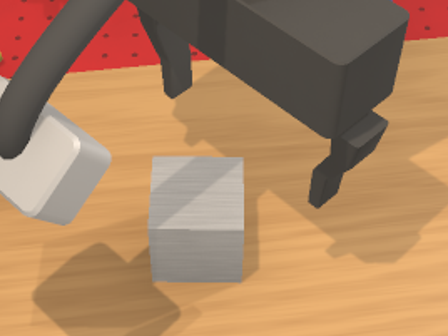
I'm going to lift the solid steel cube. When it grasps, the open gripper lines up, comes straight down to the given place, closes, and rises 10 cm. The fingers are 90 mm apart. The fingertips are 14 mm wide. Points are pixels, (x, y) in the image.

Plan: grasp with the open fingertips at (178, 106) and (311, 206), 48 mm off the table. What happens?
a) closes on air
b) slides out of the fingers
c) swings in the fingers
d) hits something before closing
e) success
a
